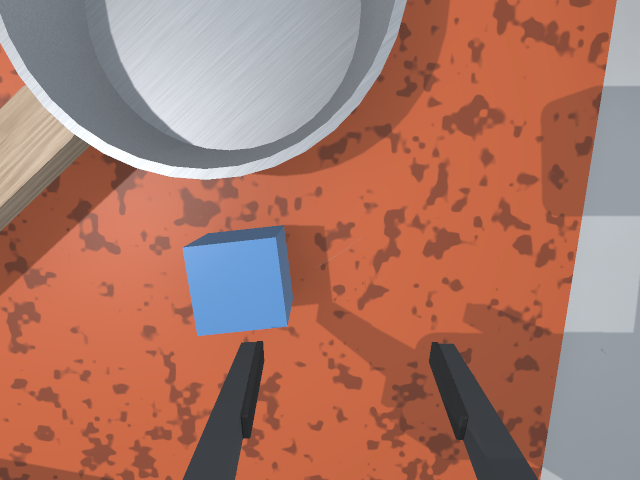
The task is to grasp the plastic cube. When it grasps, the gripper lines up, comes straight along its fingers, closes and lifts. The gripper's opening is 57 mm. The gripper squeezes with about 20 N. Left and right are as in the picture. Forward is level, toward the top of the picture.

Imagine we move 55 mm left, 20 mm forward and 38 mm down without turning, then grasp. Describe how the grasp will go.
A finger hits the plastic cube on the way in.

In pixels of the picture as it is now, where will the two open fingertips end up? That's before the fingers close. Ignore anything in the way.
(145, 268) and (279, 269)

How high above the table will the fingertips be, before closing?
10 mm

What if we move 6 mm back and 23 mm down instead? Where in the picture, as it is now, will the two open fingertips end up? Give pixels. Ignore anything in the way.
(273, 339) and (414, 340)

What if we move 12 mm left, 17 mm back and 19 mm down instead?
(241, 370) and (385, 370)

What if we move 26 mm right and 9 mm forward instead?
(338, 324) and (506, 325)
